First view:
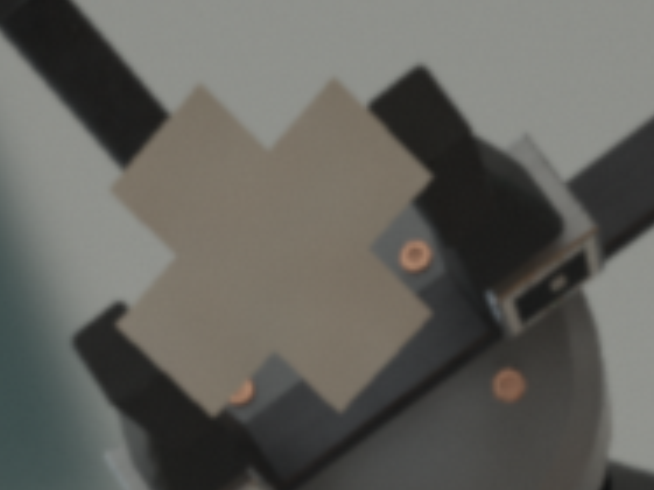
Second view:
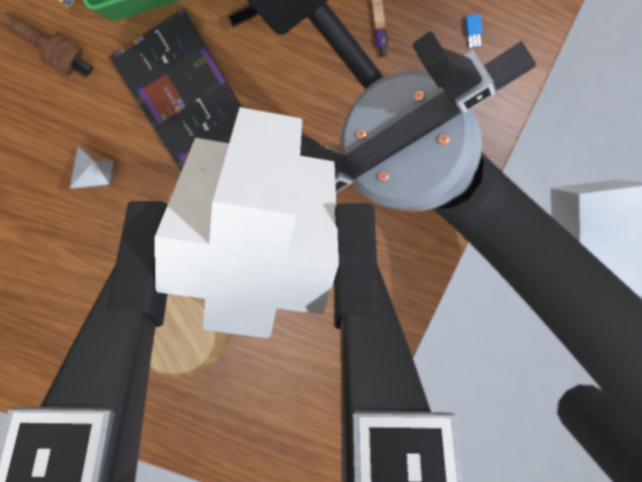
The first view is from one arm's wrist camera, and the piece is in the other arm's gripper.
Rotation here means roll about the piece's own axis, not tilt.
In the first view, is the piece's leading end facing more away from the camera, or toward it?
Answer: Toward

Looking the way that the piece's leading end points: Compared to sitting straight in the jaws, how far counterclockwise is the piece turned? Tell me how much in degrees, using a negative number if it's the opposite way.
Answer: -11

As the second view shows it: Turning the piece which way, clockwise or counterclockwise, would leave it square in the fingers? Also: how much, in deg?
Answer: 11° counterclockwise

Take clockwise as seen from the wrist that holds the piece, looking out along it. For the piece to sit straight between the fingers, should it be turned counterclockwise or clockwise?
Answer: Counterclockwise
